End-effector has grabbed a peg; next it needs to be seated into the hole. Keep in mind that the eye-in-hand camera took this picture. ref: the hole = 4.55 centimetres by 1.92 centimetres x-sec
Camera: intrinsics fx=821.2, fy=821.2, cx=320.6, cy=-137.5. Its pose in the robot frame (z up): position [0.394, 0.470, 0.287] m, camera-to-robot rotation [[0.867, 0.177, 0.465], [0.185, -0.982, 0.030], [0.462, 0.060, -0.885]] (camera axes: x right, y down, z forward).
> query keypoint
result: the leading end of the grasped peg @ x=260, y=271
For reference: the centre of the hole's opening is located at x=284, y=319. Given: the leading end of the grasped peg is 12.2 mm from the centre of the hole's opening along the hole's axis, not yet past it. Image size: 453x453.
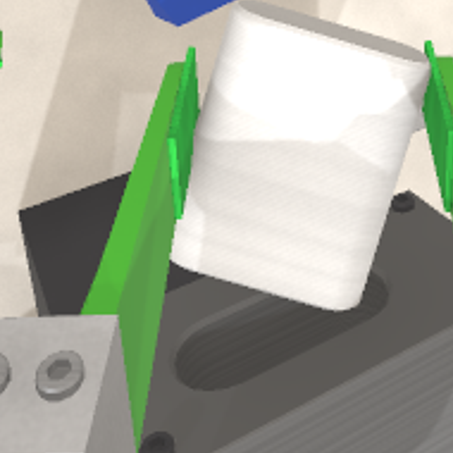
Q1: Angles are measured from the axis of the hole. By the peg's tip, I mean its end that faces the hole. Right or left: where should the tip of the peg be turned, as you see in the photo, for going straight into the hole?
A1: right

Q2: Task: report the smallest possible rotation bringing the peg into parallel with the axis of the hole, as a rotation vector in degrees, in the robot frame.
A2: [-6, -2, 24]

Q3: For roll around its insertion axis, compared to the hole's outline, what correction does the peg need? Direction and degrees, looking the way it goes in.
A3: Counterclockwise 27°

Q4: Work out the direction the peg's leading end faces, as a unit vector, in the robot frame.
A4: [-0.06, -0.99, -0.12]

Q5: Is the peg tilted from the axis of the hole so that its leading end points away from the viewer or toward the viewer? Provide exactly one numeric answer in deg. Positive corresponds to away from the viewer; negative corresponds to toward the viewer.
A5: -1

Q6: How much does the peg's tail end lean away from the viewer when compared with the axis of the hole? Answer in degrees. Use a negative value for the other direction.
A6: +1

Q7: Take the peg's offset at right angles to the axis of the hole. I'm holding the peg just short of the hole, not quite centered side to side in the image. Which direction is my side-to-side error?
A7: Leftward.

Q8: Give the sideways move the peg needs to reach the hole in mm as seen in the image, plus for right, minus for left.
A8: +3 mm

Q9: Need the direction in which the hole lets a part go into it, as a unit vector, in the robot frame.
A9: [0.35, -0.94, 0.00]

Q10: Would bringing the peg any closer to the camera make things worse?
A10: Yes

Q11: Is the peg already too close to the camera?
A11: Yes

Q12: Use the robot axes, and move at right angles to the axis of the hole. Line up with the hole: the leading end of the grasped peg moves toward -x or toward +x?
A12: +x

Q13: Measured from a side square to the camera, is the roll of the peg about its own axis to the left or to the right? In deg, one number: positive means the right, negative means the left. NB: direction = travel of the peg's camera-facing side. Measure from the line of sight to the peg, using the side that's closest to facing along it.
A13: +6

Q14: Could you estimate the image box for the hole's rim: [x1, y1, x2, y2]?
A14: [174, 263, 387, 385]

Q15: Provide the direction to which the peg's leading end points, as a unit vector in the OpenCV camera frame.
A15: [-0.29, 0.96, 0.04]

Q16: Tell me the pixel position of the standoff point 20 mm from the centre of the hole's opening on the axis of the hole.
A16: x=270, y=226

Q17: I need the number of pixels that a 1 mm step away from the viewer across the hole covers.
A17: 3.3

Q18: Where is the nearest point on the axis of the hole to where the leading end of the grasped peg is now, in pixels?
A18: x=276, y=263

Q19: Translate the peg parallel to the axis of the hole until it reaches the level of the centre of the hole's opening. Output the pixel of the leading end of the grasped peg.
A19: x=268, y=327
